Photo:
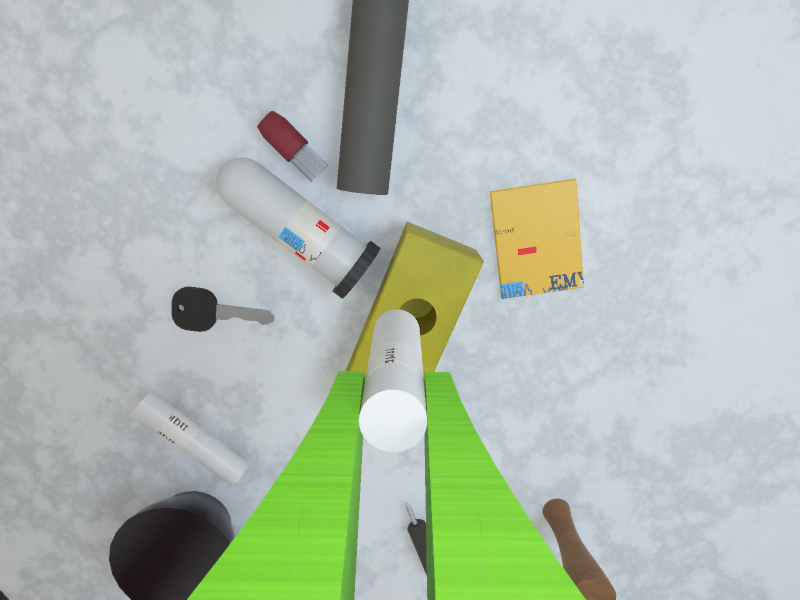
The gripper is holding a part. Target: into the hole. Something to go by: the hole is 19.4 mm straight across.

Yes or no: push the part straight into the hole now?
No. Move the part 9 mm to the right and 20 mm toward the bottom of the picture. Then slide it straight in.
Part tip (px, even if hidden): (396, 330)
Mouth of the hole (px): (417, 317)
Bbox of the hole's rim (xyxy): [397, 298, 436, 335]
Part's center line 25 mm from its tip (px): (395, 354)
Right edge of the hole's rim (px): (436, 317)
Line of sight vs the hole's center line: 16.5°
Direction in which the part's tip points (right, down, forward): [0.01, -0.25, 0.97]
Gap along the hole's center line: 83 mm
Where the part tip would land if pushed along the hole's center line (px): (399, 278)
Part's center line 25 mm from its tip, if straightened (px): (395, 355)
